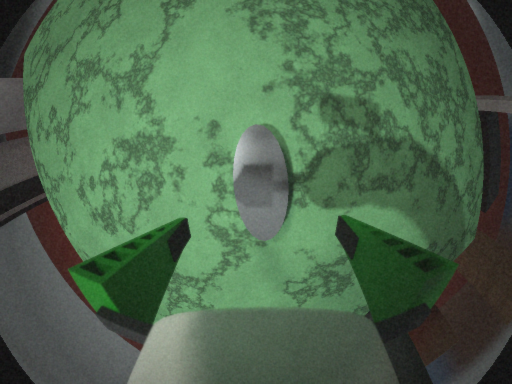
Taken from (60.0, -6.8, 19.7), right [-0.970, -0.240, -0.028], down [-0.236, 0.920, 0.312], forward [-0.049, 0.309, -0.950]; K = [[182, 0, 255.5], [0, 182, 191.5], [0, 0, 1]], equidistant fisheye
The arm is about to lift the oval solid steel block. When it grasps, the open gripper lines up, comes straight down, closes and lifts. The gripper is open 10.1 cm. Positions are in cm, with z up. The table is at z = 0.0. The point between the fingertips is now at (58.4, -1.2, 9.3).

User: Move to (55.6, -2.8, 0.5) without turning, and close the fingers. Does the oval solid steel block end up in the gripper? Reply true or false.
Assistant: false

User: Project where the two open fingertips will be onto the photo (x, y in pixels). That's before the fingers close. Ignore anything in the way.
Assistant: (245, 181) and (334, 180)

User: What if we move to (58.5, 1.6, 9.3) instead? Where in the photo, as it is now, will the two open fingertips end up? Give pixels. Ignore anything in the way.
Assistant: (186, 256) and (320, 256)

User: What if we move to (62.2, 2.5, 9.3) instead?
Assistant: (146, 251) and (269, 258)
